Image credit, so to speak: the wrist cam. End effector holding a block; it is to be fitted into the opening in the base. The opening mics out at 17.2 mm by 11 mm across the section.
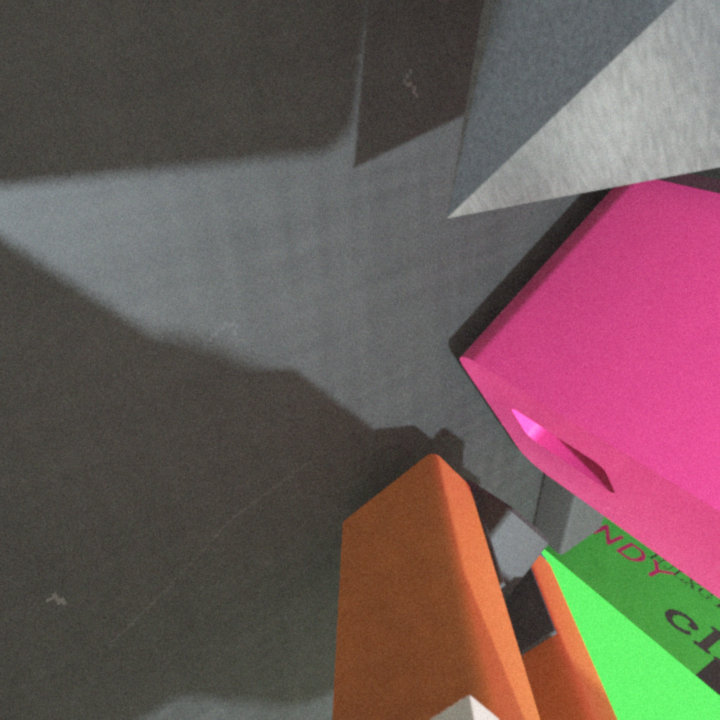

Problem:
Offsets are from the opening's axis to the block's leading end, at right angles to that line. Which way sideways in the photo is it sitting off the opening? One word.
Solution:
left

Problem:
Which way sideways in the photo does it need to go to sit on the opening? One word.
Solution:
right

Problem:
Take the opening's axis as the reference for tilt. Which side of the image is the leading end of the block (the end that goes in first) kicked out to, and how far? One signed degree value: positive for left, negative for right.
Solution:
3°

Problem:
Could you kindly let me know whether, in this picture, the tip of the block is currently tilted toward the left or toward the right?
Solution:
The tip is tilted toward the left.

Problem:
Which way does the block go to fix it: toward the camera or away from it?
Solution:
Toward the camera, 2.5 mm.

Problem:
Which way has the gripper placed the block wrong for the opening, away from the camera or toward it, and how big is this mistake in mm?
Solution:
Away from the camera, 2.5 mm.
